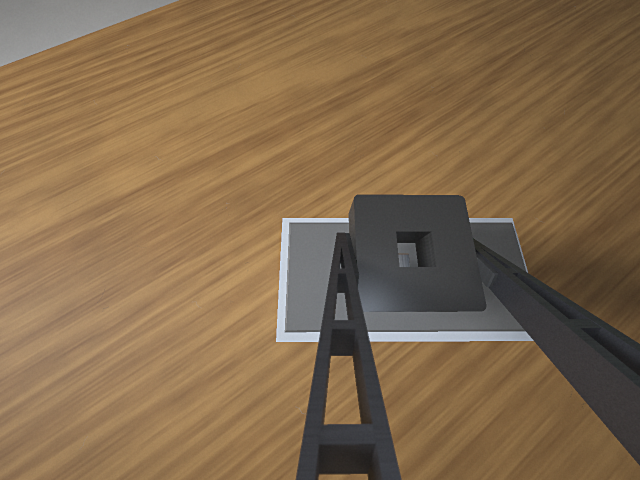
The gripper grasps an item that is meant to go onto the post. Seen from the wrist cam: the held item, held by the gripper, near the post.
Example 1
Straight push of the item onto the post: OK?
Yes. It's lined up and straight, so push it straight on.
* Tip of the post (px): x=400, y=262
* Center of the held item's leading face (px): x=401, y=258
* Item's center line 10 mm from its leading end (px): x=410, y=252
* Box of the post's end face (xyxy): [391, 254, 410, 270]
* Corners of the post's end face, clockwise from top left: x=391, y=254, x=408, y=254, x=410, y=270, x=393, y=270
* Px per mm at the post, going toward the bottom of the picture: 2.4
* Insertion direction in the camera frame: [-0.01, 0.32, 0.95]
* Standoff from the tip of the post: 1.2 mm
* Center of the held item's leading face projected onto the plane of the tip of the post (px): x=400, y=258
